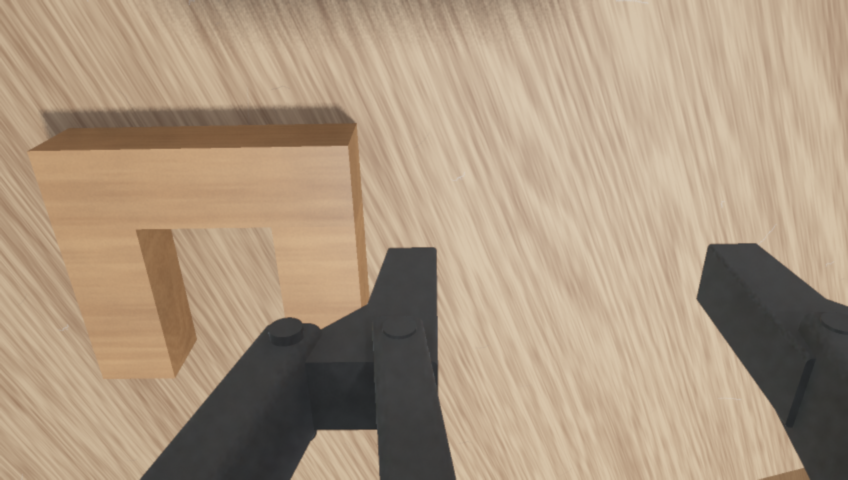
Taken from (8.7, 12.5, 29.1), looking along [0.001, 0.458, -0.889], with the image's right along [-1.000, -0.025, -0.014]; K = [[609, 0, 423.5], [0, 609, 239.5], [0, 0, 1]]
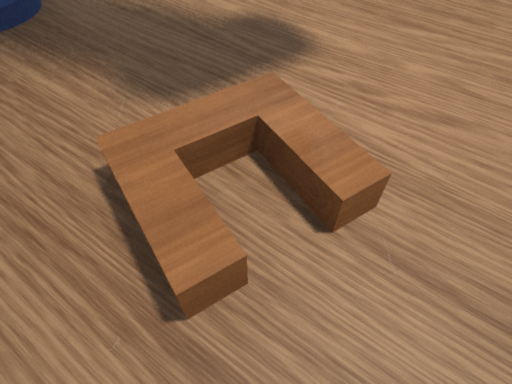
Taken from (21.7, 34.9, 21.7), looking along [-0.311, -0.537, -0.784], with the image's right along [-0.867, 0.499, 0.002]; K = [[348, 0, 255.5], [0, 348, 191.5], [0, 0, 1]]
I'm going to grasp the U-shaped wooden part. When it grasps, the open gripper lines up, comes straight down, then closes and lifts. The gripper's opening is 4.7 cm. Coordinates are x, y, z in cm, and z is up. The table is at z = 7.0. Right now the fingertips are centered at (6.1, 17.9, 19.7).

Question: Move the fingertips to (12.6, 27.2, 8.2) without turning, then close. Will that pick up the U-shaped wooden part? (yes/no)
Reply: yes
